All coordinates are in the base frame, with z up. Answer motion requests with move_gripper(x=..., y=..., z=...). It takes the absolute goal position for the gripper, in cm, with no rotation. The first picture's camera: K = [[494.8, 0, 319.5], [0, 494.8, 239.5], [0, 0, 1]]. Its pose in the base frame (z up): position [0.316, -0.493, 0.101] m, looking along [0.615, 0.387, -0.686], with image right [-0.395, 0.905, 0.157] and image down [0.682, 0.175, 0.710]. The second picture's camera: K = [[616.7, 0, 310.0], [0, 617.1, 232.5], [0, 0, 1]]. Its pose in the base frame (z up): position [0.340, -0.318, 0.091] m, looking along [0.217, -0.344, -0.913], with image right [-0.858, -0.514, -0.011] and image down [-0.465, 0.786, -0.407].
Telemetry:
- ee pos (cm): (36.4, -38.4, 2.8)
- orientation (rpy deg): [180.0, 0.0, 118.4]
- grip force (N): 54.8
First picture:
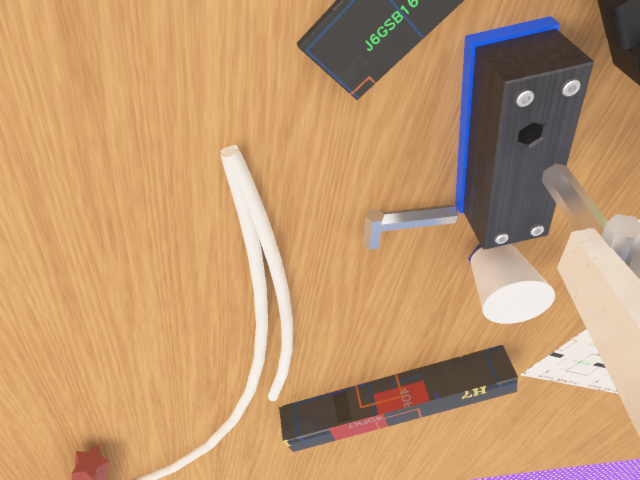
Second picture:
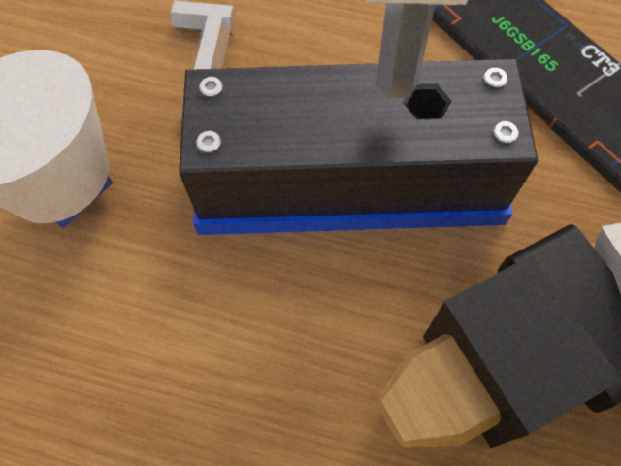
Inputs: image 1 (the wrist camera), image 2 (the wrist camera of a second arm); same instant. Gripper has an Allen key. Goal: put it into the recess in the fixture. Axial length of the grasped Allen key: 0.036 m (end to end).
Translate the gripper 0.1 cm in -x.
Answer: move_gripper(x=36.3, y=-38.4, z=2.8)
